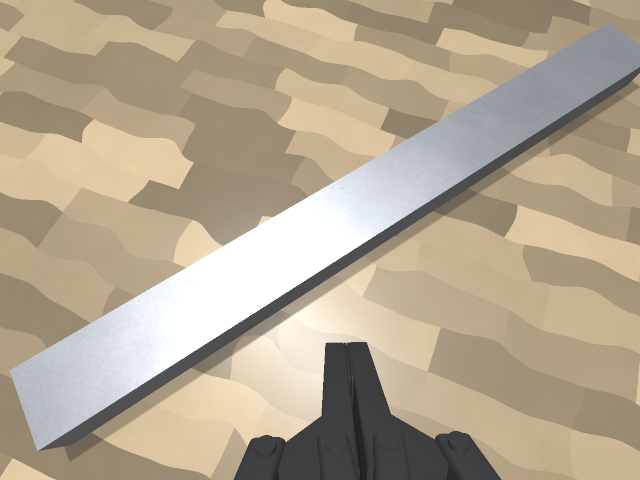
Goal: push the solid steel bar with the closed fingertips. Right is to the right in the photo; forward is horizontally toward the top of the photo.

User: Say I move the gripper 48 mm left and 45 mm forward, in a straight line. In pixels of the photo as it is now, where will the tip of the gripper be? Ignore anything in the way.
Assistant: (212, 237)

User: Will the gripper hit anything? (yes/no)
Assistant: yes
